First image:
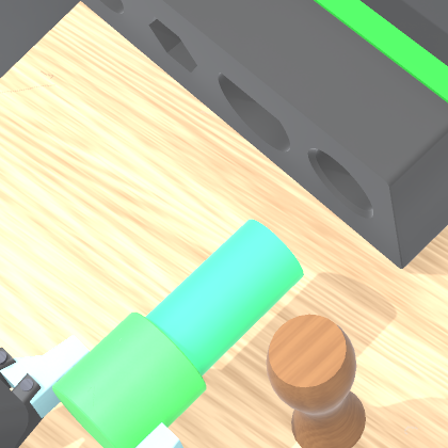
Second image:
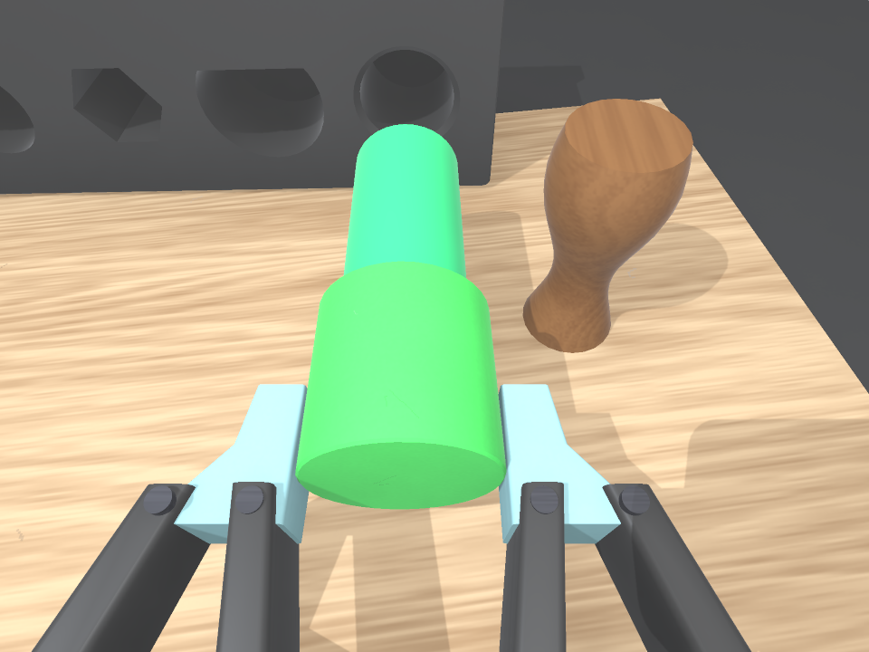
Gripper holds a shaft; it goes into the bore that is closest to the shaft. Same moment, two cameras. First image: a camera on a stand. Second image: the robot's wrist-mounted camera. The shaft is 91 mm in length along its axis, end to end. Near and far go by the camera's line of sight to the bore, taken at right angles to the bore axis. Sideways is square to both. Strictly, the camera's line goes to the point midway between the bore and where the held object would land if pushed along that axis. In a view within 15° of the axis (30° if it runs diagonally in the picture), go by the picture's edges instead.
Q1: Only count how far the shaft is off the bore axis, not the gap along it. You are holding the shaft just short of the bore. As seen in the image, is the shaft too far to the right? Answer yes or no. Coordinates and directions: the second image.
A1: Yes
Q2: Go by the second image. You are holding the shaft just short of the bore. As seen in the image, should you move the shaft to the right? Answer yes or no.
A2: No
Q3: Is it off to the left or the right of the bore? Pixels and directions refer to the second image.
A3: right
